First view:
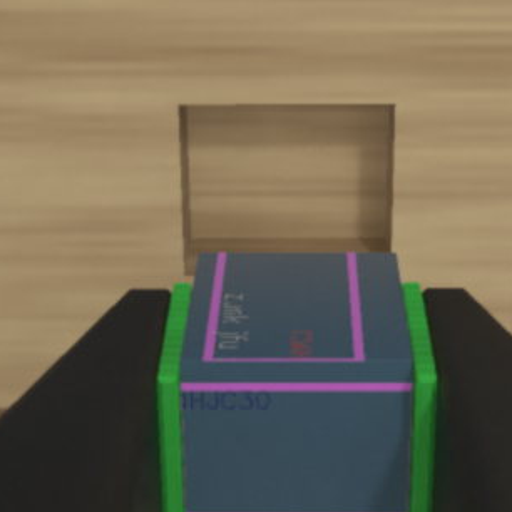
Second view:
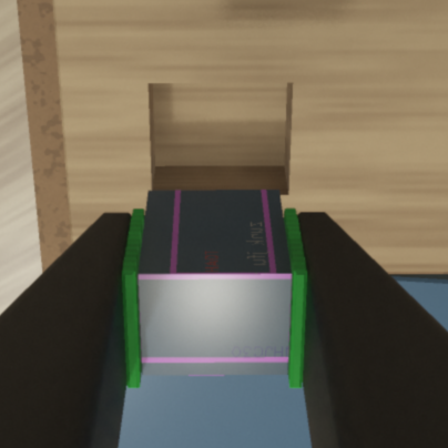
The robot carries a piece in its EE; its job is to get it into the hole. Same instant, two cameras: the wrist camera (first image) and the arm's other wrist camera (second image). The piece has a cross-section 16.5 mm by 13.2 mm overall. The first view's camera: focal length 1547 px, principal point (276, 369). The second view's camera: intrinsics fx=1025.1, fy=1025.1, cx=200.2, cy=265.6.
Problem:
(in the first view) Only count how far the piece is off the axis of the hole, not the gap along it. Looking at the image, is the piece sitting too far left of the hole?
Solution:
No
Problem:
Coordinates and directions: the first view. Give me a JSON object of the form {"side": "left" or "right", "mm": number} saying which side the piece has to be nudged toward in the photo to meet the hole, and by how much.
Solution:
{"side": "left", "mm": 1.2}
